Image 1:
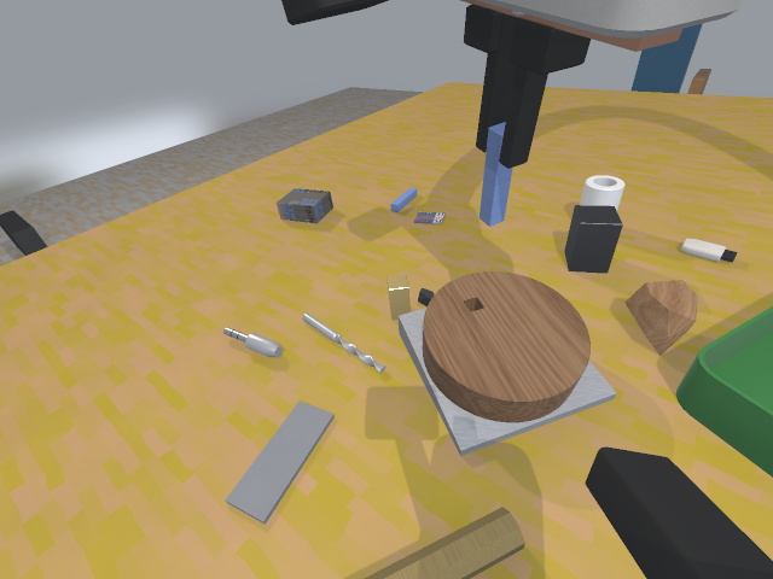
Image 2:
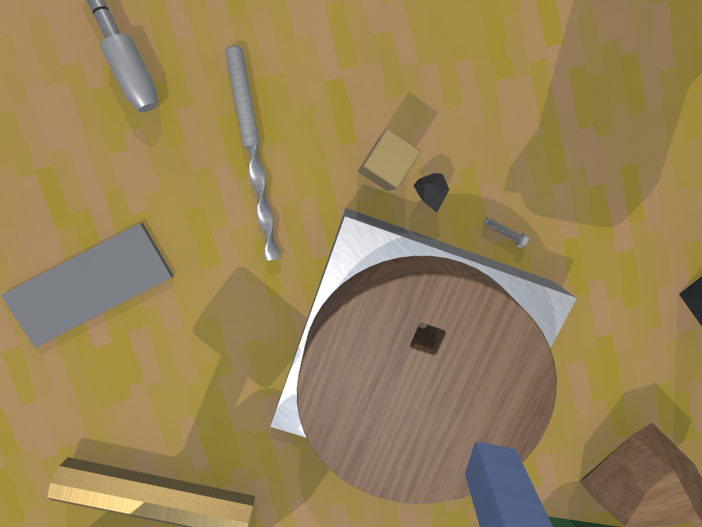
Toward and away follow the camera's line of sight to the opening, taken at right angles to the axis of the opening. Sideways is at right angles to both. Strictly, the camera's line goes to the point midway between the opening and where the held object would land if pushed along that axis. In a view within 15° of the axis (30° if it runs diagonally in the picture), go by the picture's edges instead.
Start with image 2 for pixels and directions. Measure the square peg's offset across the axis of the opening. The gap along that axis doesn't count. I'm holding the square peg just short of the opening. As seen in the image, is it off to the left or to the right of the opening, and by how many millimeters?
To the right, 3.5 mm

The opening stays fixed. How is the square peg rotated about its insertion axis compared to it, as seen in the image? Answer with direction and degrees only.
counterclockwise 9 degrees

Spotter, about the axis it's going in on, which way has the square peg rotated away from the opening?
Counterclockwise

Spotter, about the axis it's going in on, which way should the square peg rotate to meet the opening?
Clockwise
